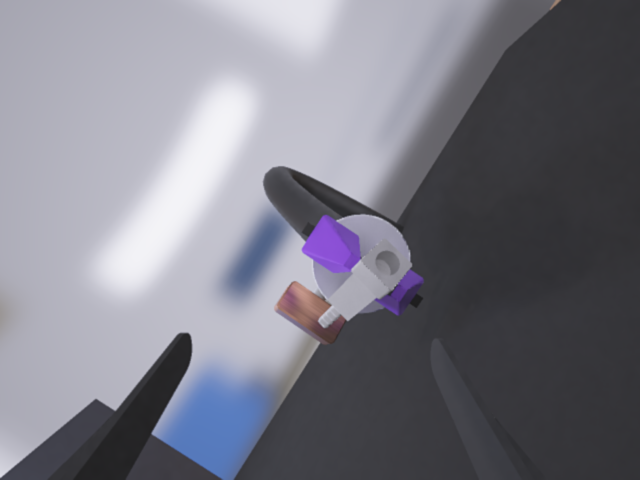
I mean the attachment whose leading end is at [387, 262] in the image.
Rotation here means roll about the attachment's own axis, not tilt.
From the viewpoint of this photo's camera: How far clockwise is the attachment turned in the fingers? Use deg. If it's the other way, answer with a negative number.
16
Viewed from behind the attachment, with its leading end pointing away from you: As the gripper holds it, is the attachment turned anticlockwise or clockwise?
anticlockwise
